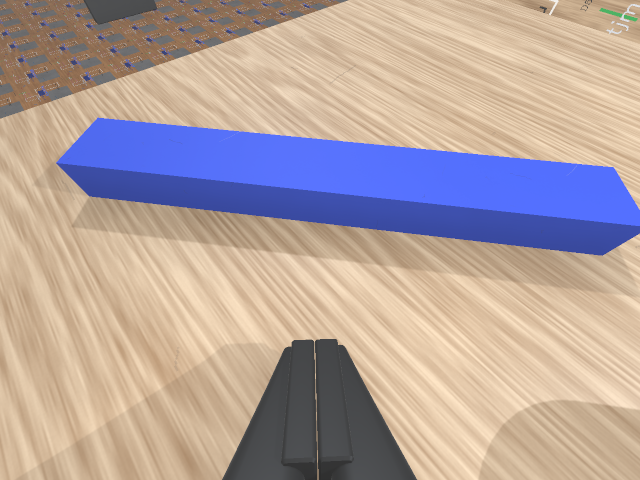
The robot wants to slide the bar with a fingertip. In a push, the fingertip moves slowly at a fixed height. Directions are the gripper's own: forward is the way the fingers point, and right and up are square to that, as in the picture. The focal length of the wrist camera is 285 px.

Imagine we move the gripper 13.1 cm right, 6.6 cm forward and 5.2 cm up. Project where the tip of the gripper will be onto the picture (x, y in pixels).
[582, 166]

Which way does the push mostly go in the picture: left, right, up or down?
right

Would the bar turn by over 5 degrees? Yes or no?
Yes
